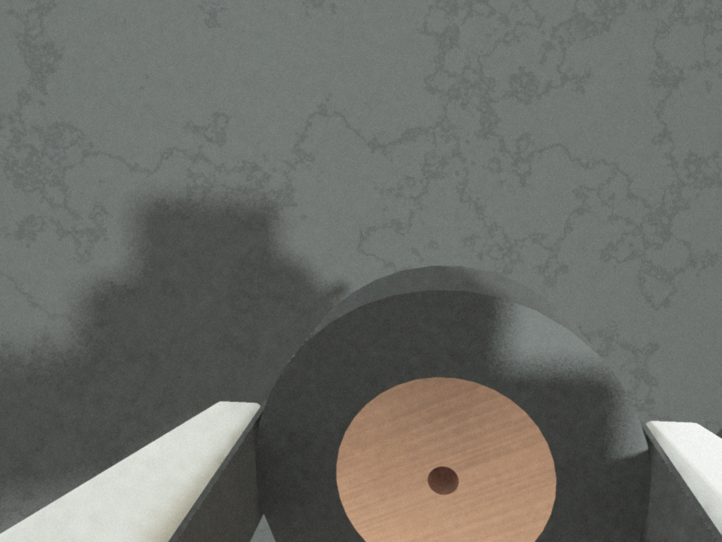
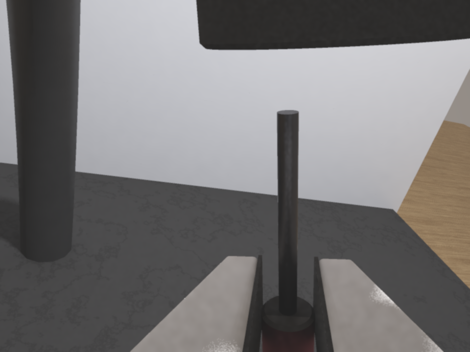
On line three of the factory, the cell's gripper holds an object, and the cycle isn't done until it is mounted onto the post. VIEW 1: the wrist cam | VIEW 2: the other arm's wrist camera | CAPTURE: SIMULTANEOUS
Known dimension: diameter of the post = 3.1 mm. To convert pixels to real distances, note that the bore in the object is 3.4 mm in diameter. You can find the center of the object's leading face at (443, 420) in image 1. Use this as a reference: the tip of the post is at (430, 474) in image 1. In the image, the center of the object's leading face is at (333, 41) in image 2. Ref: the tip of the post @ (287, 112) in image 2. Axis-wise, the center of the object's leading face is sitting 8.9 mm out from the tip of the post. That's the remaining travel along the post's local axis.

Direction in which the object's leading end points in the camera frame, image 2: [0.05, 0.93, 0.36]

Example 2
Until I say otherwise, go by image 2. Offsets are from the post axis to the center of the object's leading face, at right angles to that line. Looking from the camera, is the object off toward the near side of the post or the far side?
Far side
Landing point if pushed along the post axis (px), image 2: (331, 97)
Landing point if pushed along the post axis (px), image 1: (444, 394)
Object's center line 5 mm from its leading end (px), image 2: (335, 6)
